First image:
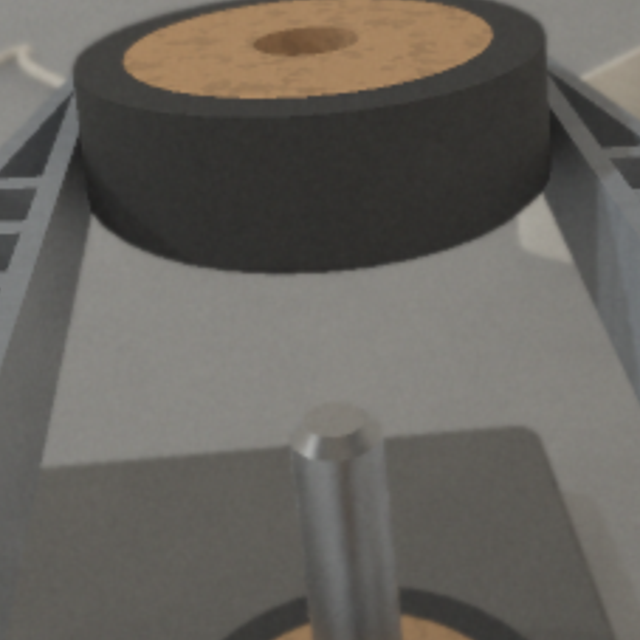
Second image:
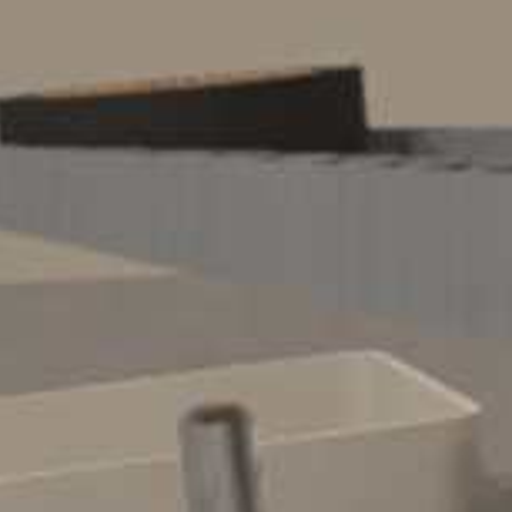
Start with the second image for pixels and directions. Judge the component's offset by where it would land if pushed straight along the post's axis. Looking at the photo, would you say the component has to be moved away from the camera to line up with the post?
No
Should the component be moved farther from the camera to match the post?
No
